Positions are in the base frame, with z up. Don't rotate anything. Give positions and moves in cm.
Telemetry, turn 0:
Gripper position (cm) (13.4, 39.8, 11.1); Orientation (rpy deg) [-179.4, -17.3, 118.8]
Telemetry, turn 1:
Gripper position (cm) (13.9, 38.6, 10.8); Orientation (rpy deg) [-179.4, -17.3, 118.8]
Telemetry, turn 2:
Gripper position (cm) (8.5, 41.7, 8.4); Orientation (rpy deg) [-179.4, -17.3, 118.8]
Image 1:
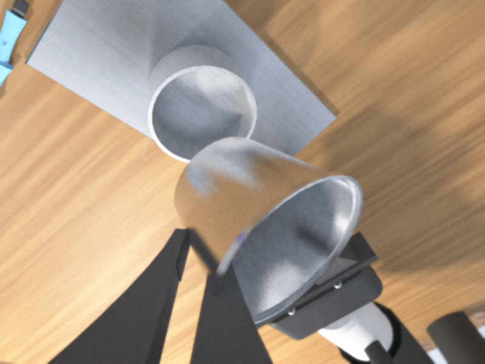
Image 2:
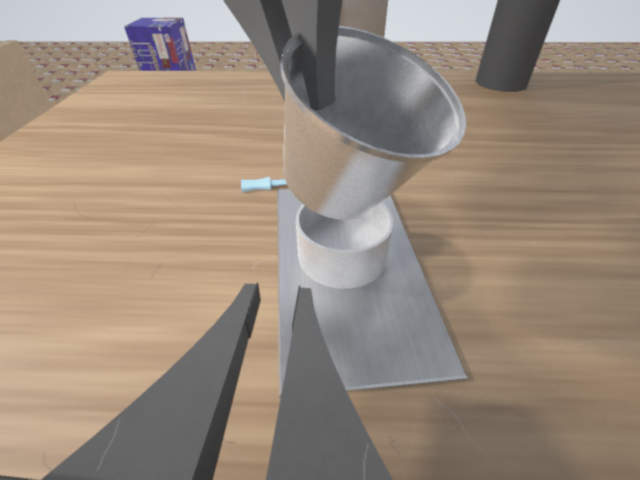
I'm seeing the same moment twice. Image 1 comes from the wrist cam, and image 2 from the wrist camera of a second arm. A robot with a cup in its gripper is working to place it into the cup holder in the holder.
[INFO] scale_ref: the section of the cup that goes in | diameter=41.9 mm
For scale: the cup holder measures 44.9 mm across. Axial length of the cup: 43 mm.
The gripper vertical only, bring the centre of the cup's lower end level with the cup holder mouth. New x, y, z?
(8.5, 41.7, 5.3)

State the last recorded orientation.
[-179.4, -17.3, 118.8]
